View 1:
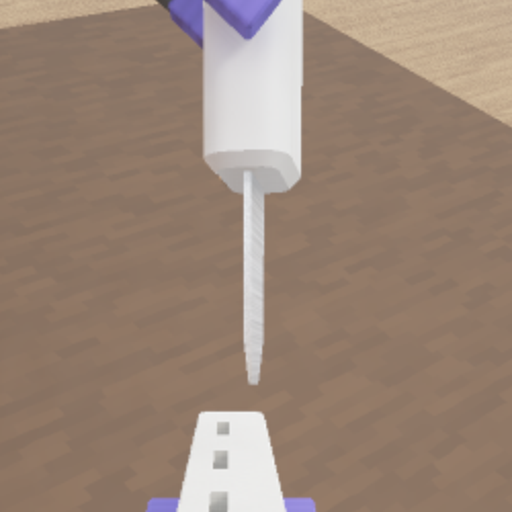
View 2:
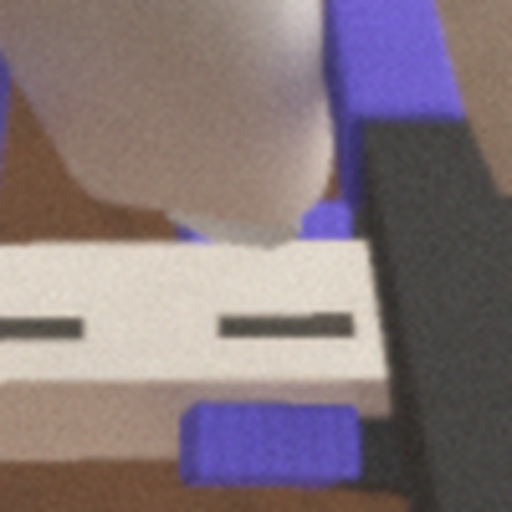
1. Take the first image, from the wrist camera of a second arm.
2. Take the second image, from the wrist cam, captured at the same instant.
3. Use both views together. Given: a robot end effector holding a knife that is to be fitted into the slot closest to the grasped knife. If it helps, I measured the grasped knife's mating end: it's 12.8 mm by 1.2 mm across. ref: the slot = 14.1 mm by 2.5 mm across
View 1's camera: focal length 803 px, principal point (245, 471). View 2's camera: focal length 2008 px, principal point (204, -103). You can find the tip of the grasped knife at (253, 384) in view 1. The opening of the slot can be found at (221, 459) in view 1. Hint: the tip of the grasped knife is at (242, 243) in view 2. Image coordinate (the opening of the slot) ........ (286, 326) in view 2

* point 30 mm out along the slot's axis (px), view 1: (220, 277)
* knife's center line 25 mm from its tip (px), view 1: (254, 234)
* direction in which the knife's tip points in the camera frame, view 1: [0.00, 0.99, 0.11]
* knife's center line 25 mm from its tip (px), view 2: (215, 170)
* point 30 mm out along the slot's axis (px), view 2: (303, 251)
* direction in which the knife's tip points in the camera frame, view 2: [0.11, 0.41, 0.90]
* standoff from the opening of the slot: 12.1 mm
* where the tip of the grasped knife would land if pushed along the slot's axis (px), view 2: (238, 273)
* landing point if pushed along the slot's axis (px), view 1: (253, 453)

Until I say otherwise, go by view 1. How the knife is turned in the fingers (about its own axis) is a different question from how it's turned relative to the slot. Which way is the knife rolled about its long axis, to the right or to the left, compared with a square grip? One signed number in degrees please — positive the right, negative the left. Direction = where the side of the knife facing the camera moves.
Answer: -12

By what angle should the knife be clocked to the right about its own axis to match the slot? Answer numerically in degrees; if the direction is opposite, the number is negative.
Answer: 12

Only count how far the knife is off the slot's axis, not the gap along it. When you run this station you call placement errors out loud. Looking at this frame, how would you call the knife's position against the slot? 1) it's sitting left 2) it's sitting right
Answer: 2

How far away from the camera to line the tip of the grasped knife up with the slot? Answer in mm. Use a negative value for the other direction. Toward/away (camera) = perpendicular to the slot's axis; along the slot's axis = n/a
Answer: -4.9

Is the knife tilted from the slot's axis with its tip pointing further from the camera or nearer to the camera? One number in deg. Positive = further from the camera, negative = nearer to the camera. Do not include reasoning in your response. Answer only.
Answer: -7

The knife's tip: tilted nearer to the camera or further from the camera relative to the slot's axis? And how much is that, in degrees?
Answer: 7° nearer
